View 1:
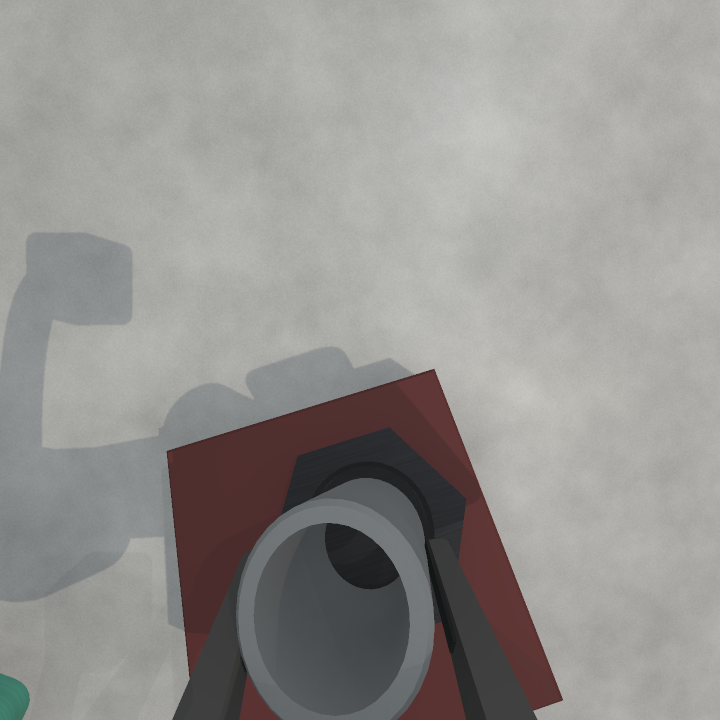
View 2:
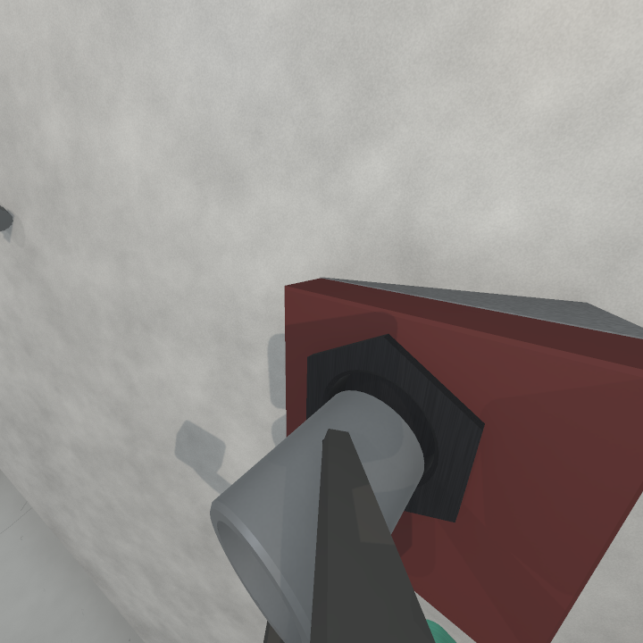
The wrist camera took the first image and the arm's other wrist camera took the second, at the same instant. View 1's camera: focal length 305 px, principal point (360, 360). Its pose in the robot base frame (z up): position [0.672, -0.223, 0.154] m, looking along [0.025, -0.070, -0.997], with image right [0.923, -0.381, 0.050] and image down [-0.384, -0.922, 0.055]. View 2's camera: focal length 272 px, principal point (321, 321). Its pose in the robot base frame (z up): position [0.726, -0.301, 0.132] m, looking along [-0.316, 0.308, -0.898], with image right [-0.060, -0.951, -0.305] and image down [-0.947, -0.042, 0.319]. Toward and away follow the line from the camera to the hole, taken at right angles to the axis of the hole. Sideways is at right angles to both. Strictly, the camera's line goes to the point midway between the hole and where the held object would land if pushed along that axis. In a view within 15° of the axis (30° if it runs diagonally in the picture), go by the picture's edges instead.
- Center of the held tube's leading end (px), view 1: (367, 538)
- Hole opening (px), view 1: (368, 530)
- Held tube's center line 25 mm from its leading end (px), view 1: (354, 563)
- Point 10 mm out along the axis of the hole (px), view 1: (367, 537)
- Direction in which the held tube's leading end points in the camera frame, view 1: [0.16, 0.28, 0.95]
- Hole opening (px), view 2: (372, 429)
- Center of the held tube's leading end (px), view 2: (369, 439)
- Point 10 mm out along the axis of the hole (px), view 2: (358, 445)
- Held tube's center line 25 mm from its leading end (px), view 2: (326, 492)
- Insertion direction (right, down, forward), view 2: [0.62, -0.25, 0.74]
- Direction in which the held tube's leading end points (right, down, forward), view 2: [0.64, -0.34, 0.68]
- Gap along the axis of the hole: 4.1 mm
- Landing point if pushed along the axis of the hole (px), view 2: (375, 432)
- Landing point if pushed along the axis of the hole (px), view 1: (367, 535)
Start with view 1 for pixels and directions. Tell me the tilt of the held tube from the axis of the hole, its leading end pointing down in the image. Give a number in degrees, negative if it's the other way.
0
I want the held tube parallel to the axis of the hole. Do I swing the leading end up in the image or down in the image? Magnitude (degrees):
0°
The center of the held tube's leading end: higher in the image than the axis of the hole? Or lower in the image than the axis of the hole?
Lower
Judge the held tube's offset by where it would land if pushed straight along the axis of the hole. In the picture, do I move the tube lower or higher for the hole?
Move it higher in the picture.
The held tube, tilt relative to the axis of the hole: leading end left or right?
Right
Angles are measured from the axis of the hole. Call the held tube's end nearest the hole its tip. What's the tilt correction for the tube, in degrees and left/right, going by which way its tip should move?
6° left
